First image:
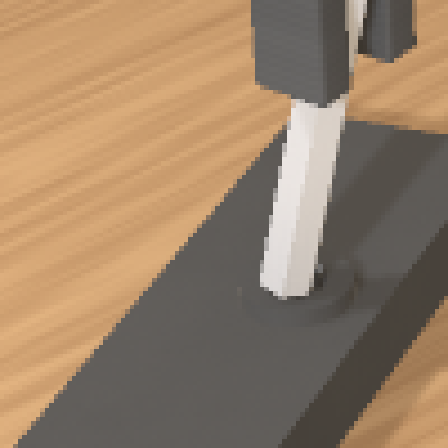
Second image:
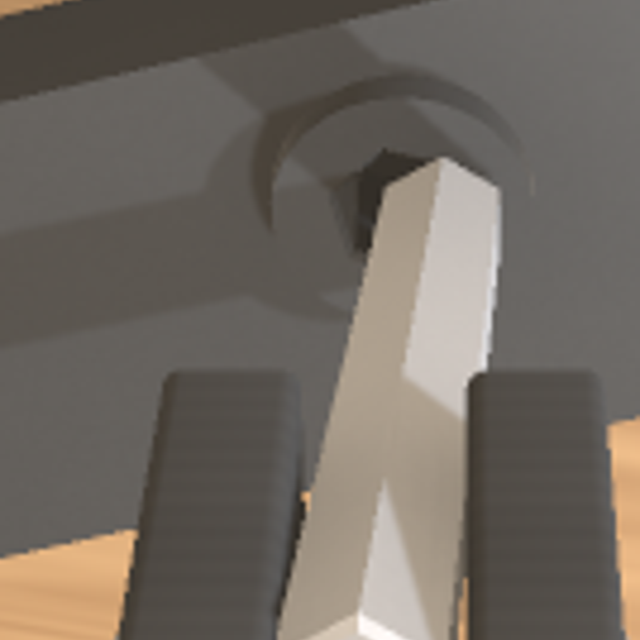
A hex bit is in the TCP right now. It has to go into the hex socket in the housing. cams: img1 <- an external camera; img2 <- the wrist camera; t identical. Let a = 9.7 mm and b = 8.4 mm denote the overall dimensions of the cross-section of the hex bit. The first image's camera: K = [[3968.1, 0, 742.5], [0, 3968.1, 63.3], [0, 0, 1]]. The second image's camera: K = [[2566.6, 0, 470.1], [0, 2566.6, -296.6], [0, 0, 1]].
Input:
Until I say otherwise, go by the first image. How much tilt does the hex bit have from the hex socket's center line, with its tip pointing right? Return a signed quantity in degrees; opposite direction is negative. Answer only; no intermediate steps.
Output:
-12

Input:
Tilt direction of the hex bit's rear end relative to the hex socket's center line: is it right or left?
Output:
Right

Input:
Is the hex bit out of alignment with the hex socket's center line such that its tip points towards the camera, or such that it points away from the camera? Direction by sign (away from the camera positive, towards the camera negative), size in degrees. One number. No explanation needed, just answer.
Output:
6

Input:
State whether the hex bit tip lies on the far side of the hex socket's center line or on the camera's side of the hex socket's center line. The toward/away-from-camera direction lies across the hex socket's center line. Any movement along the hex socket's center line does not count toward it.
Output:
Camera's side

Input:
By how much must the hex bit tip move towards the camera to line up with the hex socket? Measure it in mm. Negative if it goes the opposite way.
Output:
-2.5

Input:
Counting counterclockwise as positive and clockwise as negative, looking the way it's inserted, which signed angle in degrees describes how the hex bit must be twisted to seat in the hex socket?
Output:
15°

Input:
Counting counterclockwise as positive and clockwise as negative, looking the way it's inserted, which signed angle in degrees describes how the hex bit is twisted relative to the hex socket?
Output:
-15°
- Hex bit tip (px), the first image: (285, 282)
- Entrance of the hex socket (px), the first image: (296, 279)
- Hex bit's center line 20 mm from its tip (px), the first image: (303, 188)
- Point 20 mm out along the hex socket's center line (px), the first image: (289, 177)
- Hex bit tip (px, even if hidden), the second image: (443, 216)
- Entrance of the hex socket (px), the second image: (401, 212)
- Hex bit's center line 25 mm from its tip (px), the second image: (419, 350)
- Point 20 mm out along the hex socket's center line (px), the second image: (394, 375)
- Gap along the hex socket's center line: 1.1 mm
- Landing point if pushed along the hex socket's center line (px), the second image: (443, 208)
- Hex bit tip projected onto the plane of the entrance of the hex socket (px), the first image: (286, 288)
